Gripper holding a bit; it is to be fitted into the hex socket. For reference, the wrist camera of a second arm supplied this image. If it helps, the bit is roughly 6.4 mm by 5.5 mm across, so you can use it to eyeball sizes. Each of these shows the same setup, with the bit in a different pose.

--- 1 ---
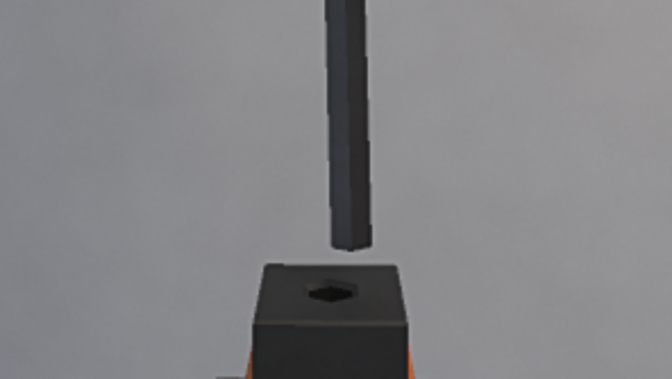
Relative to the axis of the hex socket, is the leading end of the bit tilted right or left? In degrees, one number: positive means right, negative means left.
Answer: 2
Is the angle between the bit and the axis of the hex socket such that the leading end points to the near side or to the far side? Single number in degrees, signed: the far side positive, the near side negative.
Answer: 0

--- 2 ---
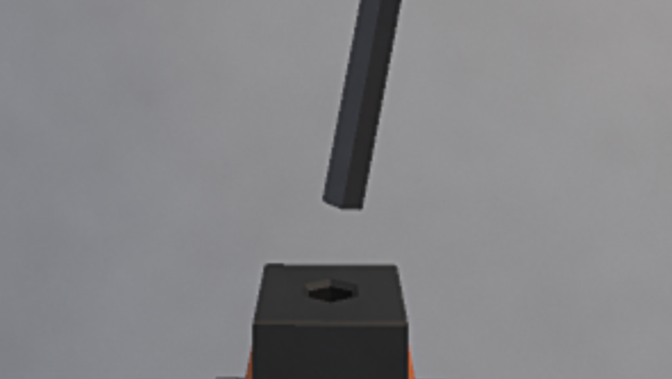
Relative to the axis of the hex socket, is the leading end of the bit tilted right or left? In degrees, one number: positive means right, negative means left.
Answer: -11

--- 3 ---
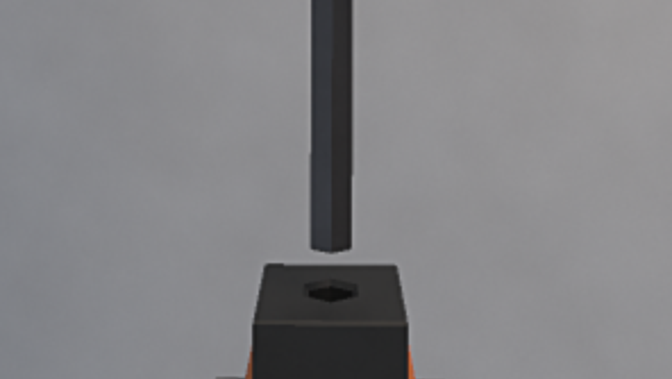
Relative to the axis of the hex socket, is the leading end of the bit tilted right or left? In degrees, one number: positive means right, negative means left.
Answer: 0
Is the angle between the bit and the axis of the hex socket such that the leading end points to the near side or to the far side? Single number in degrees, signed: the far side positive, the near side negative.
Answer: 0

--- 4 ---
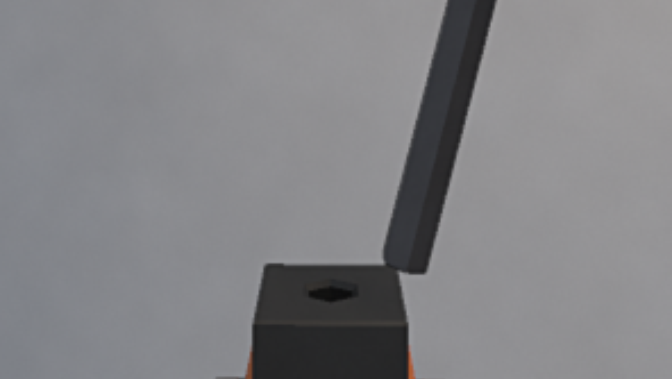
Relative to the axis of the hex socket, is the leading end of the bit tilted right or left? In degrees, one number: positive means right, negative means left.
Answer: -15
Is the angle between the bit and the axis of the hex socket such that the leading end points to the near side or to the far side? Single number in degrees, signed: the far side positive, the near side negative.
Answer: 0
